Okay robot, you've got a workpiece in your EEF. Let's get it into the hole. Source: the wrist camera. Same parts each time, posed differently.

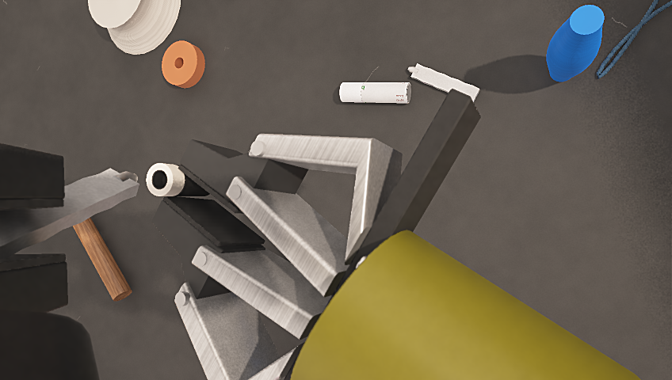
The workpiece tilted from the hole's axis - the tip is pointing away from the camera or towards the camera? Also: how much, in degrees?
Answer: away, 7°
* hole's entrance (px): [159, 179]
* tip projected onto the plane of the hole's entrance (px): [159, 178]

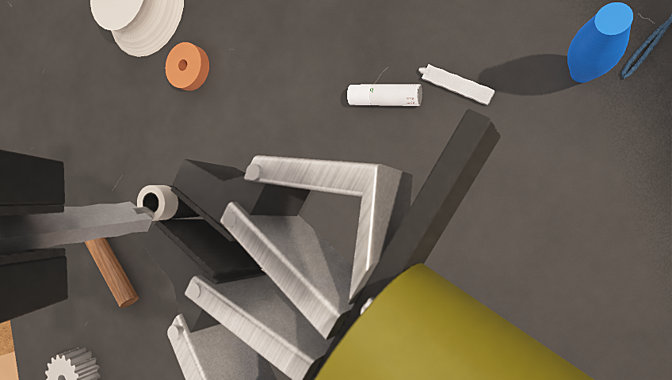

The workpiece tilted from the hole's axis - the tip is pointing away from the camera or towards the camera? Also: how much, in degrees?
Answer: towards, 1°
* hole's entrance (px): [150, 203]
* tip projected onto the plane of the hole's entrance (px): [151, 214]

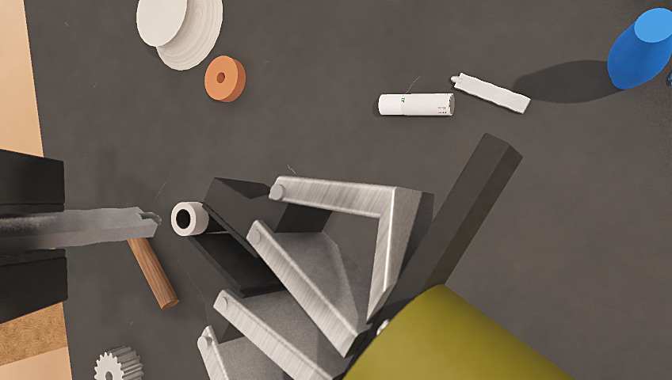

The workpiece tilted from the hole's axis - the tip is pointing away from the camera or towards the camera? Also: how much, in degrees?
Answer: 0°
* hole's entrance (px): [183, 219]
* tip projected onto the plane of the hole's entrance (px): [183, 218]

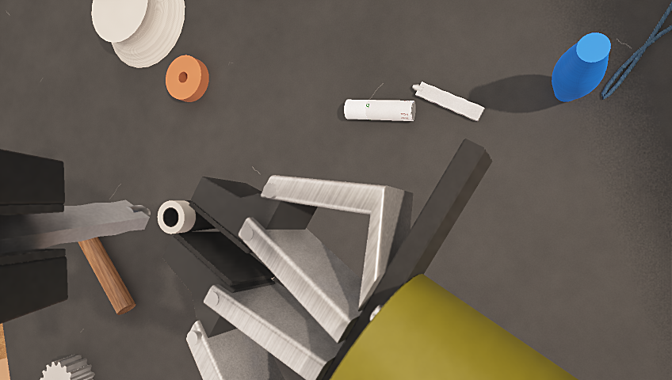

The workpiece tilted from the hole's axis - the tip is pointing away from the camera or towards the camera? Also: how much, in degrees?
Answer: 0°
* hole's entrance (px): [170, 217]
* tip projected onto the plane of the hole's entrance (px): [170, 211]
